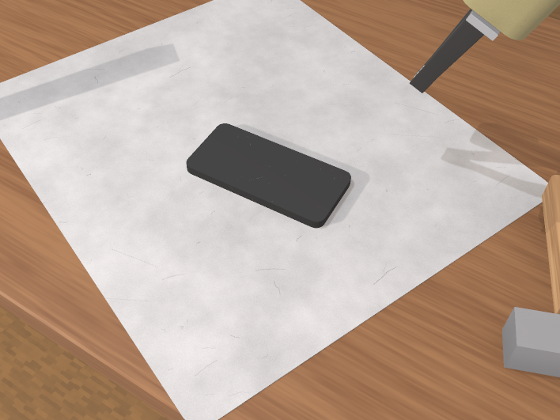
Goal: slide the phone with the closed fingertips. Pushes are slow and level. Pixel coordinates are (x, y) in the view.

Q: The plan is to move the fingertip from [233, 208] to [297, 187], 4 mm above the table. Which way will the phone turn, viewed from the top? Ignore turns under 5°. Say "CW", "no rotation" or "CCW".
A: CCW

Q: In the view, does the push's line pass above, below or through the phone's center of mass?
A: Below it

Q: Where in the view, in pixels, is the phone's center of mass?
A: [267, 172]

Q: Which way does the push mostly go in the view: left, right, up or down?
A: right
